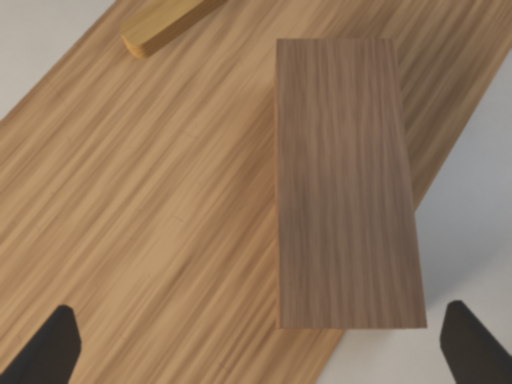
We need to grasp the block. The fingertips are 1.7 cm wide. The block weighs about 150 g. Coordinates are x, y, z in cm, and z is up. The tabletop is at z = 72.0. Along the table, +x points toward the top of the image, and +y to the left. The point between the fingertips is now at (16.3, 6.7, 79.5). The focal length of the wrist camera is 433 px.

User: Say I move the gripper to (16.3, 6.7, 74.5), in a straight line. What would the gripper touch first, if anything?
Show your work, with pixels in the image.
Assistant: Path of the gripper's tip: (259, 323) to (260, 326)
Height above the table: 7.5 cm to 2.5 cm
After 3.8 cm, a finger hits the block at (408, 327).
Answer: The block

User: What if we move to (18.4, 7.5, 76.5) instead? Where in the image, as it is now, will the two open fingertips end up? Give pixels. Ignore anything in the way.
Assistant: (96, 266) and (379, 262)

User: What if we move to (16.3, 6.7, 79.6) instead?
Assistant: (76, 325) and (443, 321)

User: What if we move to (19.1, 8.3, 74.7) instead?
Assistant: (95, 255) and (347, 252)

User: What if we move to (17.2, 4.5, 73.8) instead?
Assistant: (188, 305) and (438, 302)
